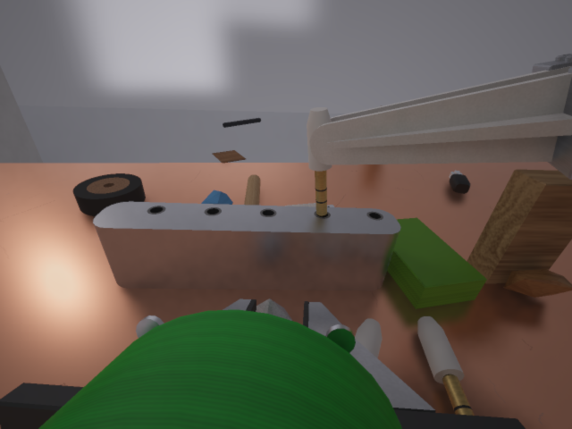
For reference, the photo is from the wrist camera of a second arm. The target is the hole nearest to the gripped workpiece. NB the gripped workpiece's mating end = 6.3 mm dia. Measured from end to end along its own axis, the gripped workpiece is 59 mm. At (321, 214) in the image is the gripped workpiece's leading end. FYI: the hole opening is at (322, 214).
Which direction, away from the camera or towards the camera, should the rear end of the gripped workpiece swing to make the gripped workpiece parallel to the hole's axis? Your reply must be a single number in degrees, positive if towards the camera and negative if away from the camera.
-3
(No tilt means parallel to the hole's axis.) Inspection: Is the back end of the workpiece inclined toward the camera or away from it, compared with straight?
The back end is inclined 3° toward the camera.
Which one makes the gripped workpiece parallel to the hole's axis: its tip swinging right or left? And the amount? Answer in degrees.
Left, 8 deg
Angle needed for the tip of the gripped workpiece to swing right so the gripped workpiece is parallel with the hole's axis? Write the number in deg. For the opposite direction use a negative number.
-8
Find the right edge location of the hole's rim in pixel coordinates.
(328, 215)
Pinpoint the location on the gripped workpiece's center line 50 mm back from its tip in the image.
(319, 127)
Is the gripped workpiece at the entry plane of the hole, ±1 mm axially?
Yes
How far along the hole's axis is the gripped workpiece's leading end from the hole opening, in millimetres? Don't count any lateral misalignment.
0.4 mm
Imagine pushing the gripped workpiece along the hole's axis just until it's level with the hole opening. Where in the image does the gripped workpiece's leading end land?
(321, 214)
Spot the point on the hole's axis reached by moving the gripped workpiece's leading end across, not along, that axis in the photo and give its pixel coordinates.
(322, 213)
